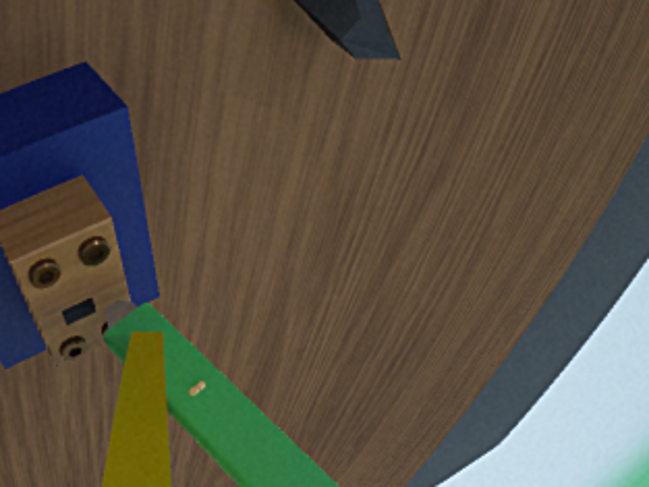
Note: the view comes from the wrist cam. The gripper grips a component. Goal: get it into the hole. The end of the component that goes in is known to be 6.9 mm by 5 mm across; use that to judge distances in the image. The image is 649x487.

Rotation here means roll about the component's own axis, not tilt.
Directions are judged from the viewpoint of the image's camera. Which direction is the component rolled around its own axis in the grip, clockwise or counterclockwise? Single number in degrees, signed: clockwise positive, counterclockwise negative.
-8
